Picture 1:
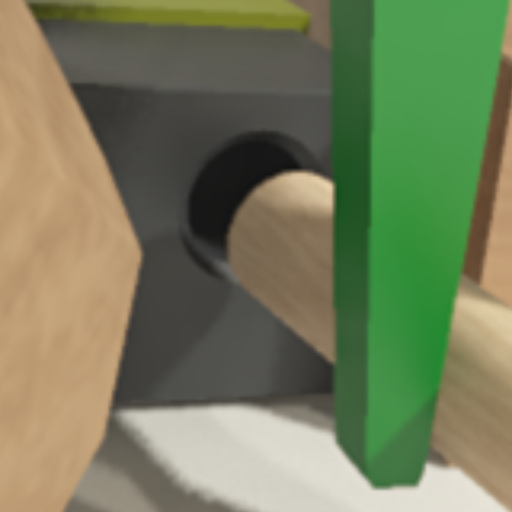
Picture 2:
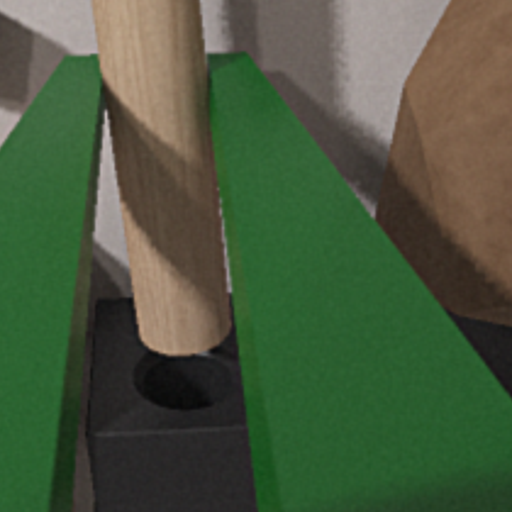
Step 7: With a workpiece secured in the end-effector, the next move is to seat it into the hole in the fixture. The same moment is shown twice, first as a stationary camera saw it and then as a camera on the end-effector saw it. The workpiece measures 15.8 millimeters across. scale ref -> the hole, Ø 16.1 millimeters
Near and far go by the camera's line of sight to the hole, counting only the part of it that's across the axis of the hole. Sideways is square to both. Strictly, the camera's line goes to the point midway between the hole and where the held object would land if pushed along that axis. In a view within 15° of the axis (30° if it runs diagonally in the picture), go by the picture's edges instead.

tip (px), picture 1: (288, 236)
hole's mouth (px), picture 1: (253, 207)
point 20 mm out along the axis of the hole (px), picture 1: (322, 265)
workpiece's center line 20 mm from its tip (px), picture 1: (372, 300)
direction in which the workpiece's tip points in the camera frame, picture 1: [-0.46, -0.26, 0.85]
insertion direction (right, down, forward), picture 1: [-0.41, -0.26, 0.88]
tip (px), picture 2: (185, 326)
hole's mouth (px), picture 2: (187, 373)
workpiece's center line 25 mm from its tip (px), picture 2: (169, 200)
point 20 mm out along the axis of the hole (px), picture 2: (182, 281)
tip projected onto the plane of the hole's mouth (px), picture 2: (187, 374)
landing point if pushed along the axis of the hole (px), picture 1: (253, 206)
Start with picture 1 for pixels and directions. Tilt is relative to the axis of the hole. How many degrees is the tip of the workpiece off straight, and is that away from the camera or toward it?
3°, toward the camera
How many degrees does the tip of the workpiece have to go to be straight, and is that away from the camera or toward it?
3°, away from the camera
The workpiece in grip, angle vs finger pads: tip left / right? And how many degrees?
5° left
